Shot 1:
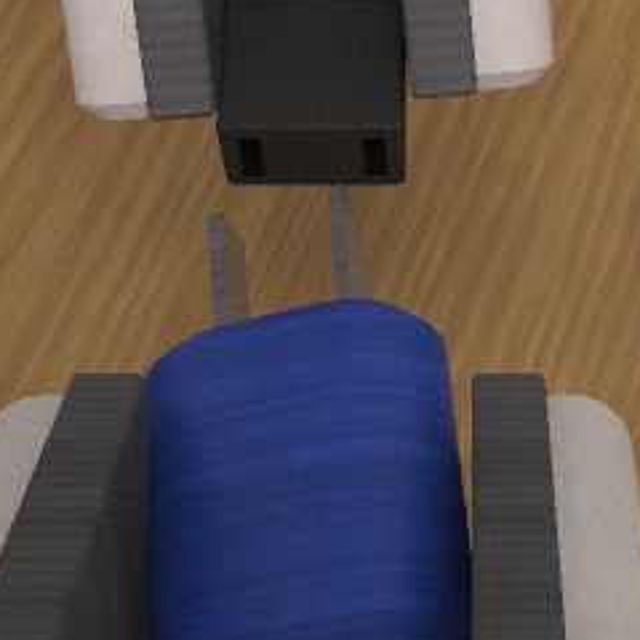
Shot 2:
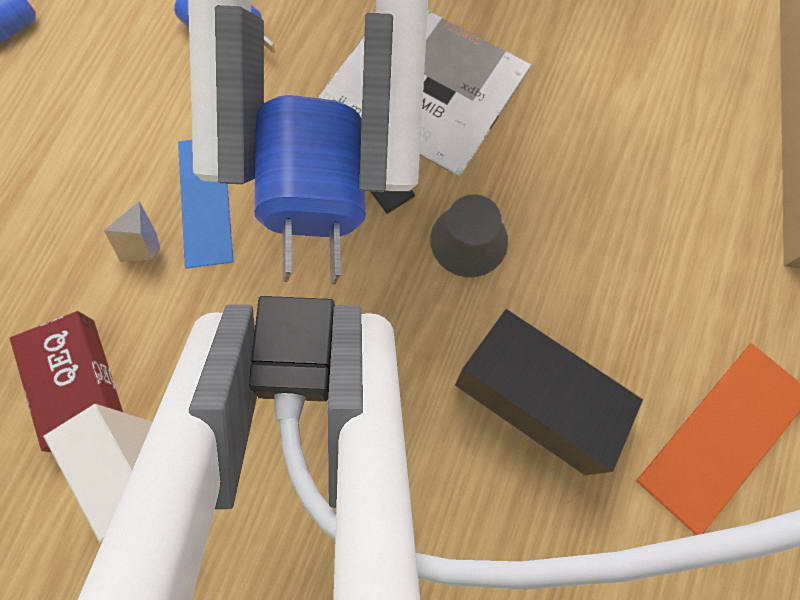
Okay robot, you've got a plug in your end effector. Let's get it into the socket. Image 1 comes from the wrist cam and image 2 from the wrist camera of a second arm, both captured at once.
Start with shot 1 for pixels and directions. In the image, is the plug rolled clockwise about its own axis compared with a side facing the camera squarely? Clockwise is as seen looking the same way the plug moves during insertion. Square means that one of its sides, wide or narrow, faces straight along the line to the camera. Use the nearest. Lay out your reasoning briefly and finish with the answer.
Across its leading end, its midline runs from [219, 228] to [351, 196]
Square to the camera, that would run from [214, 217] to [355, 208]
So it's rolled about 18° counterclockwise
Answer: no

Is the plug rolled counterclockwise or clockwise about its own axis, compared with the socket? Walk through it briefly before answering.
Across its leading end, its midline runs from [219, 228] to [351, 196]
Matched to the socket, that would run from [214, 218] to [354, 206]
So it's rolled about 16° counterclockwise
Answer: counterclockwise

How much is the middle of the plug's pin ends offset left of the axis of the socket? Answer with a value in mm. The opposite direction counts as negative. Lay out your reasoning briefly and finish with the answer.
Leading end at [285, 212], socket at [313, 157]
Gap along the axis ≈ 6.9 mm
Pushed straight in, it lands at [287, 156]
Its miss has a component of 26.0 px left
Scale that way ≈ 9.75 px/mm
Offset = 26.0 / 9.75 = 2.7 mm
Answer: 2.7

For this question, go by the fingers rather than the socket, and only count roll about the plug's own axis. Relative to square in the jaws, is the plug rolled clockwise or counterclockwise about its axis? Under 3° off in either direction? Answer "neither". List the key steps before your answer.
Across its leading end, its midline runs from [219, 228] to [351, 196]
Square in the fingers, that would run from [214, 218] to [354, 206]
So it's rolled about 16° counterclockwise
Answer: counterclockwise
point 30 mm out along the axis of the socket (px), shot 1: [304, 416]
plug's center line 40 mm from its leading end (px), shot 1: [312, 578]
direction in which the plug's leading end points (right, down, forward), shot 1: [-0.14, -0.88, 0.46]
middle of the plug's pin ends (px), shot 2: [311, 279]
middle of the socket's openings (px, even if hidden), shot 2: [298, 304]
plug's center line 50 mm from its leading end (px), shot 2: [309, 114]
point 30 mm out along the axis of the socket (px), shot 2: [309, 199]
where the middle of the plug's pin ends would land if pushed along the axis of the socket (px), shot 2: [309, 304]
